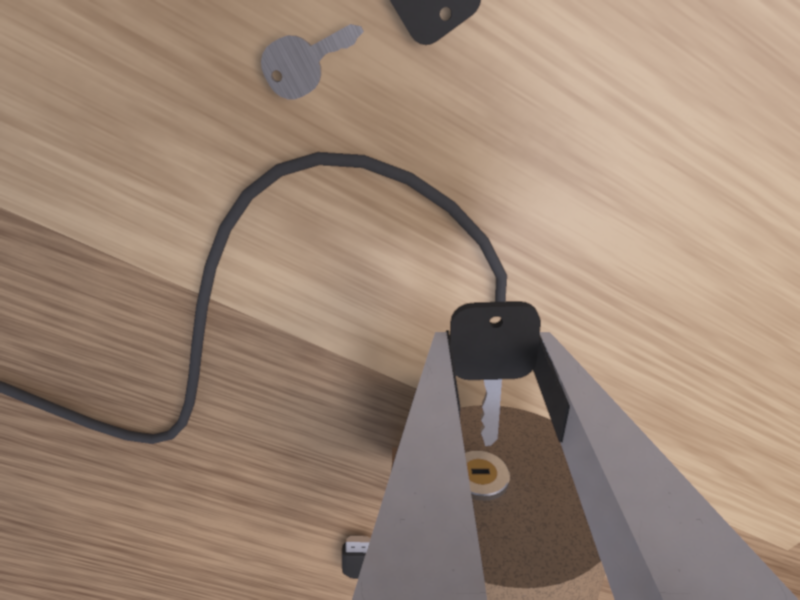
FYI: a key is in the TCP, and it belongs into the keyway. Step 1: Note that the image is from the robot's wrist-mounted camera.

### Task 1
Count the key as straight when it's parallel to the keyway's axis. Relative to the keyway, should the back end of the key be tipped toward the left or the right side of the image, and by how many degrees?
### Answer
Toward the right side, 2 degrees
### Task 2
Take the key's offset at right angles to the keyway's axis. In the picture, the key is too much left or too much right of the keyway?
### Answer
Too much right
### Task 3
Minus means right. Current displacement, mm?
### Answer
-1 mm
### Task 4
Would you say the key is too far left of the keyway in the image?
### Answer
No
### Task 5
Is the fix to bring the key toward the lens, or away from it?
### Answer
Toward the lens, 1 mm.
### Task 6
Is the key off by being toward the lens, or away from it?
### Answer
Away from the lens, 1 mm.
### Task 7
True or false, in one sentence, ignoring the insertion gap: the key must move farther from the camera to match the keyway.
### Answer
False, it must not move farther from the camera.
